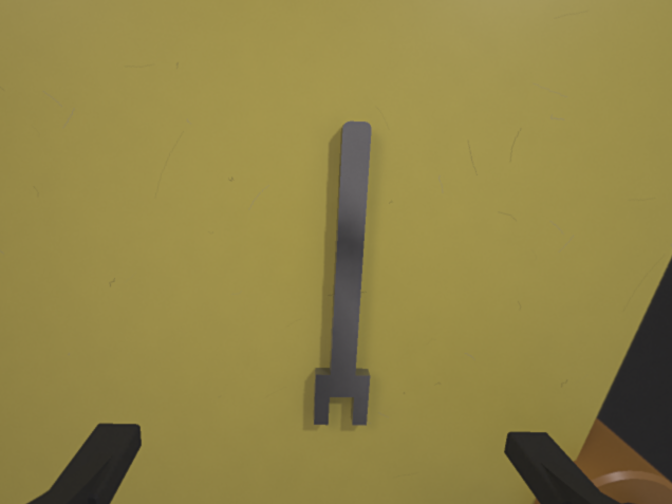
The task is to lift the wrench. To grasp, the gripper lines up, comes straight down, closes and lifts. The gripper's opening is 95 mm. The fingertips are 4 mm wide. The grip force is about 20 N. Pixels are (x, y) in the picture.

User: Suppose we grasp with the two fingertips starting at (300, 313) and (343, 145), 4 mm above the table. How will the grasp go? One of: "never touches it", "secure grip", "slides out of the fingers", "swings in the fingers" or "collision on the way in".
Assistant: collision on the way in
